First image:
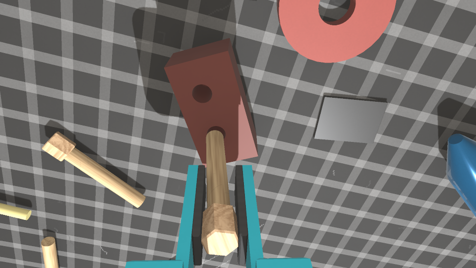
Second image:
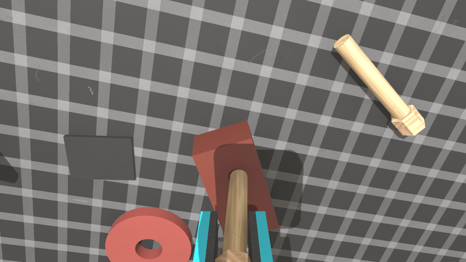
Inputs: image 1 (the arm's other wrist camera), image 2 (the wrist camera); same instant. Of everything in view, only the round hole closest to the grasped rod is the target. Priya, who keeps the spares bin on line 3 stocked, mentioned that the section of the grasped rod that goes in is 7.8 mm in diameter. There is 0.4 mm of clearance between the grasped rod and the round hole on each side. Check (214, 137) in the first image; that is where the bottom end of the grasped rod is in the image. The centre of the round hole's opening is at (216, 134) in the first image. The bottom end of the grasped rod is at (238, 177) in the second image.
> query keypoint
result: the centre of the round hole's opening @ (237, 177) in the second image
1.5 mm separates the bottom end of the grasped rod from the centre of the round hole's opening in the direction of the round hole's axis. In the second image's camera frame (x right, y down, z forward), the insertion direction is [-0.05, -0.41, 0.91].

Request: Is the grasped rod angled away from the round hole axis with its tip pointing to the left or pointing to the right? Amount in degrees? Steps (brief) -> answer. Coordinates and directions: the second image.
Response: Tip at (238, 177)
30 mm back along its center line: (236, 222)
If it were straight, that would be at (244, 222)
The difference has a component of 8.5 px to the left
At about 2.78 px/mm, that's 8.5 / 2.78 = 3.1 mm
Its back end leans asin(3.1 / 30) = 6° that way, so its tip points to the right
So: Right, 6°
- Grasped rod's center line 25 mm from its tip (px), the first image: (216, 171)
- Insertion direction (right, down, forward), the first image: [0.01, -0.51, 0.86]
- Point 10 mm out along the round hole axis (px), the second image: (238, 189)
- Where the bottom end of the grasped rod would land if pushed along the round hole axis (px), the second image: (238, 175)
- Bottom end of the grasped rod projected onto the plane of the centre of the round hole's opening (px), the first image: (214, 135)

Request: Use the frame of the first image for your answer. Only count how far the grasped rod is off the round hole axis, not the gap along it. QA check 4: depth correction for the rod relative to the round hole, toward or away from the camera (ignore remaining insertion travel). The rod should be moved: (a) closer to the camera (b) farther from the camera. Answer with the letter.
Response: a

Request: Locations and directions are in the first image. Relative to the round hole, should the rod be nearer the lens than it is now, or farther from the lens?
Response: Nearer
